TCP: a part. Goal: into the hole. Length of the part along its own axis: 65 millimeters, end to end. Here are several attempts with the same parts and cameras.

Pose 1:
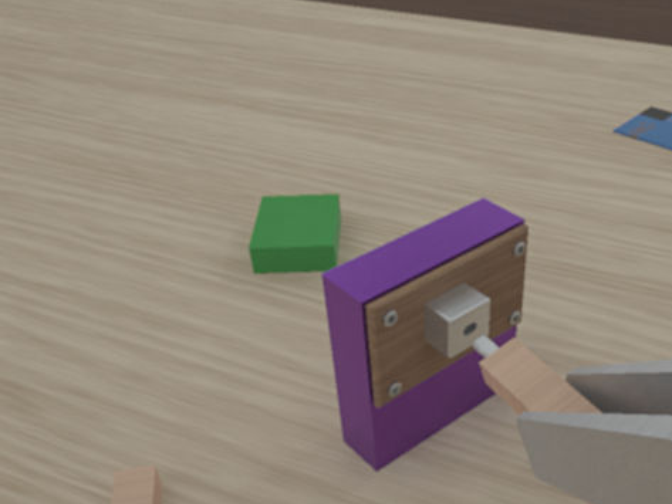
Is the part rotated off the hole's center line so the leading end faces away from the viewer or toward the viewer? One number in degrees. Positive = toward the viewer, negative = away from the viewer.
-5

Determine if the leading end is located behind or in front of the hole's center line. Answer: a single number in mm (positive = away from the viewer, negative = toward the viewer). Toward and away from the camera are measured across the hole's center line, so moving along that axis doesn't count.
-1.3

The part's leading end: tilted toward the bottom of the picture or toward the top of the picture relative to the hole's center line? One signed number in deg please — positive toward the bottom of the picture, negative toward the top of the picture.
-7
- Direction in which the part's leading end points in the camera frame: [-0.55, -0.55, 0.63]

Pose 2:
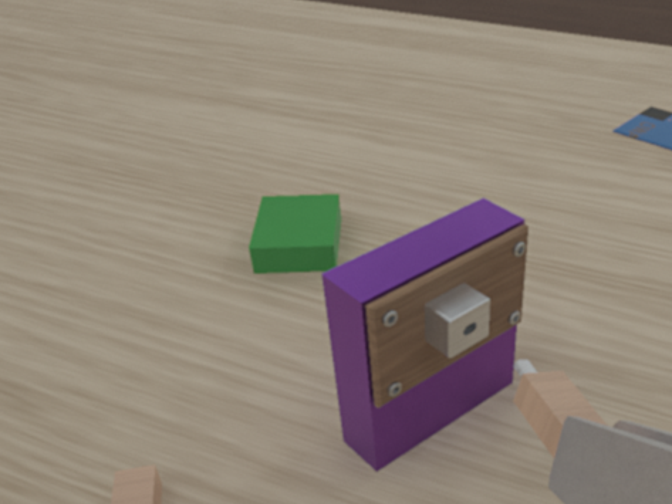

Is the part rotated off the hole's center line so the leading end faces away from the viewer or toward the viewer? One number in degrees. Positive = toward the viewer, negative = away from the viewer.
-14

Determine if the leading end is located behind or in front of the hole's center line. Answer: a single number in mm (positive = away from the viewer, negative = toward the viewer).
-1.7

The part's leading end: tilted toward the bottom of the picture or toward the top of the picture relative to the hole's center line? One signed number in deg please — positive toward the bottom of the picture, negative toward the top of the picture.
-14
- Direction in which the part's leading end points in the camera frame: [-0.37, -0.59, 0.72]

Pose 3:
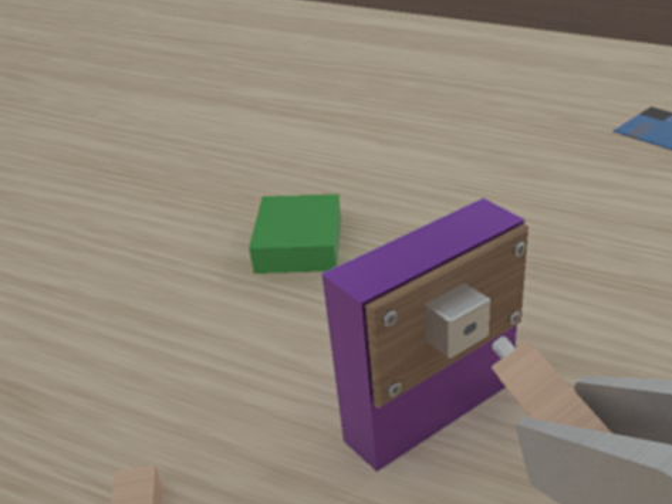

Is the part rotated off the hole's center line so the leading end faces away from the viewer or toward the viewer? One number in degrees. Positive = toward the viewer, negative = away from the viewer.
-12

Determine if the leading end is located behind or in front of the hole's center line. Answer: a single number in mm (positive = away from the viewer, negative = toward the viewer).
1.5

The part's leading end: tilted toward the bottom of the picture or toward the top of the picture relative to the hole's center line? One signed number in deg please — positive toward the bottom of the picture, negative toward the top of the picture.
-12
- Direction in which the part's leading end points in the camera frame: [-0.41, -0.57, 0.71]

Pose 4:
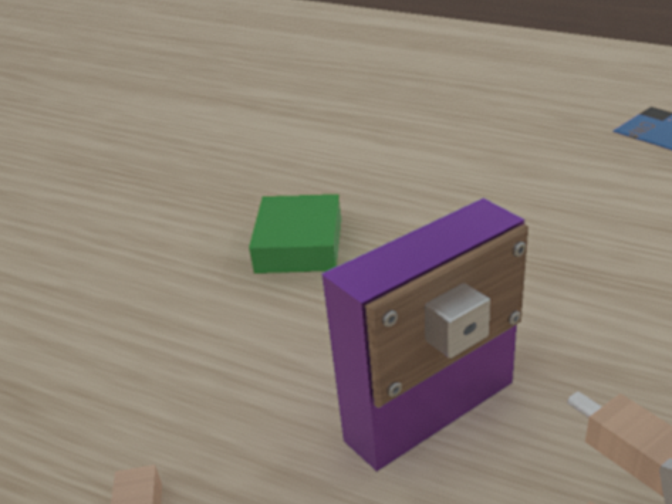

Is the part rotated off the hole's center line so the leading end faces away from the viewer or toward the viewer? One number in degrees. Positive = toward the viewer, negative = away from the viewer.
0

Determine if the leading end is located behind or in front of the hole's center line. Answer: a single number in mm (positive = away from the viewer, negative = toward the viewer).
0.0

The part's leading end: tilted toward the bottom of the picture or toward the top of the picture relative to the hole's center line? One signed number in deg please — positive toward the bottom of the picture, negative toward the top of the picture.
0
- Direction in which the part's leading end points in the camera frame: [-0.66, -0.48, 0.57]
